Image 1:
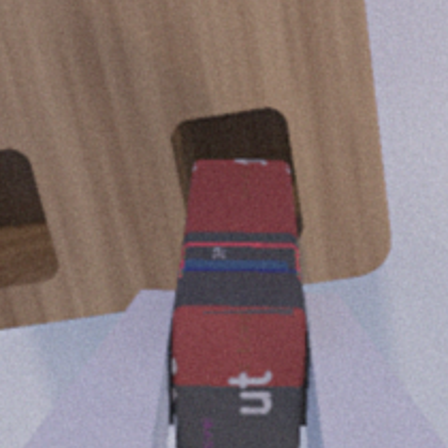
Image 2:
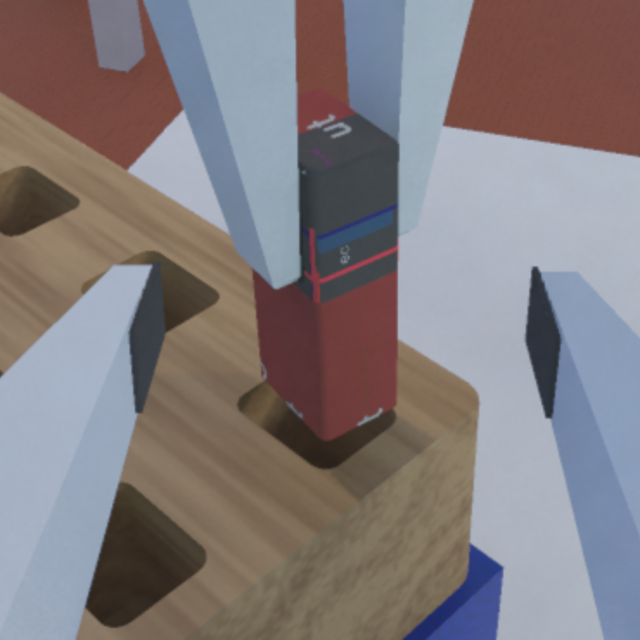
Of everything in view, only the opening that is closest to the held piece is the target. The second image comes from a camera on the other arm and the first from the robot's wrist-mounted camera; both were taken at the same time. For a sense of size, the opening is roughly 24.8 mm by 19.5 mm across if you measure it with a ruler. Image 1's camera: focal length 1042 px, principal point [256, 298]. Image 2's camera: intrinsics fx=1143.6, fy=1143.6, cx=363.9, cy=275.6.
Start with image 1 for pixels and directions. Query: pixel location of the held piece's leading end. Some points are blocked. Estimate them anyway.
[240, 219]
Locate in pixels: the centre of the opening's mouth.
[238, 184]
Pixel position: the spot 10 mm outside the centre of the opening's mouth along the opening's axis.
[238, 206]
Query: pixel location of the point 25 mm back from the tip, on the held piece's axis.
[239, 287]
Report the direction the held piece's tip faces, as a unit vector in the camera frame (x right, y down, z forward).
[-0.01, -0.45, 0.89]
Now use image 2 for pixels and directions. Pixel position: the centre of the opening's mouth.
[316, 409]
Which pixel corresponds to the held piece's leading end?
[328, 390]
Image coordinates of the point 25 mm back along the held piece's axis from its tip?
[323, 275]
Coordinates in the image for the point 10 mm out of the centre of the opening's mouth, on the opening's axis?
[314, 368]
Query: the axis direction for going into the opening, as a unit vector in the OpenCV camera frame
[0.01, 0.79, 0.61]
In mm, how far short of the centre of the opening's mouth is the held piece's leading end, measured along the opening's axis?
7.1 mm
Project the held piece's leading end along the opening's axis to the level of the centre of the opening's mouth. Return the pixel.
[329, 420]
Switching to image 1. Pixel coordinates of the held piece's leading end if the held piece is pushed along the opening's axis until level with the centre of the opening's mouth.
[240, 203]
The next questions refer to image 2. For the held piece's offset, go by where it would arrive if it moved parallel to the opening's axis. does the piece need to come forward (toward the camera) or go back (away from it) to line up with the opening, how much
back, 2.8 mm
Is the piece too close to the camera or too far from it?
Too close
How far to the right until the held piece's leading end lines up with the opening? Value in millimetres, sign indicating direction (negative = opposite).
-2.2
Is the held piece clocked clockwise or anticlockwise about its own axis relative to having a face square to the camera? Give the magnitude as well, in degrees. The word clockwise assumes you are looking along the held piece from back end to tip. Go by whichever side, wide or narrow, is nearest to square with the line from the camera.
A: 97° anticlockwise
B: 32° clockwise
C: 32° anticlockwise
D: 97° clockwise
C
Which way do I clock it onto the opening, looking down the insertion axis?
Counterclockwise
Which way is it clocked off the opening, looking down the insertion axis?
Clockwise
